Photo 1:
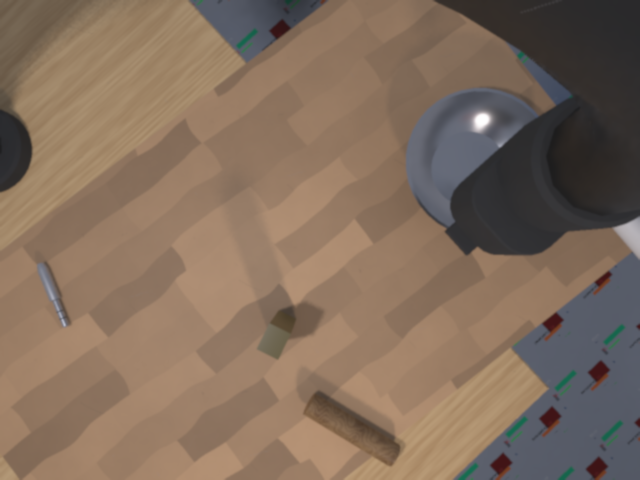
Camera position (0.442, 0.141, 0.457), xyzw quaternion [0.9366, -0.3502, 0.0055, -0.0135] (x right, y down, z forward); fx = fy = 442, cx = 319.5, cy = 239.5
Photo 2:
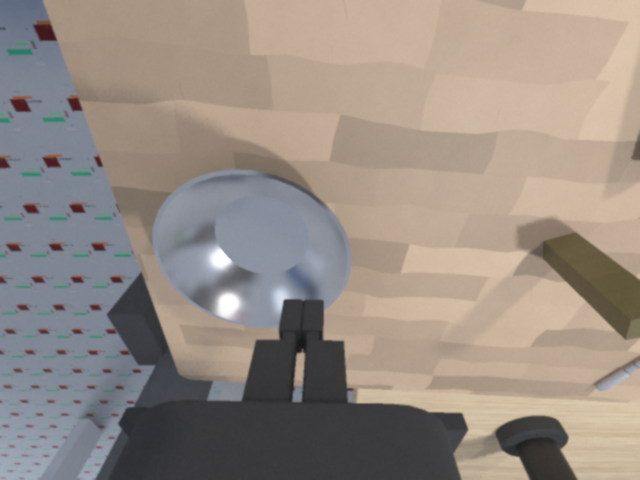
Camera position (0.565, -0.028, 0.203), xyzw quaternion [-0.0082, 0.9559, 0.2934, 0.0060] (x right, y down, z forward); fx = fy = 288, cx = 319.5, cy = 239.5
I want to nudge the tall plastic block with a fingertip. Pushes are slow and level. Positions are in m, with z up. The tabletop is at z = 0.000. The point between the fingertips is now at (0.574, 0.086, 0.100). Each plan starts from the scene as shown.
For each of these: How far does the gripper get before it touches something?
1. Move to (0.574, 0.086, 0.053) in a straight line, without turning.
All the way
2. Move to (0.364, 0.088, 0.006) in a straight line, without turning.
About 0.172 m
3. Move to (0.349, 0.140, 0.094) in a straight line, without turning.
All the way
